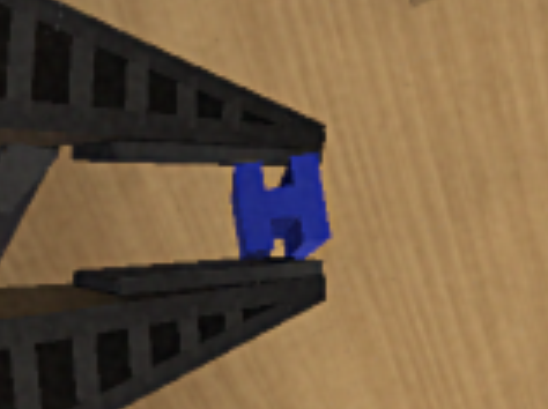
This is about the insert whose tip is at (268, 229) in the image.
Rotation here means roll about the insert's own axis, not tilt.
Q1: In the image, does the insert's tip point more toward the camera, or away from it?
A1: Away
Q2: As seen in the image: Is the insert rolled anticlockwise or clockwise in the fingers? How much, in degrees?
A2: 8.7° anticlockwise
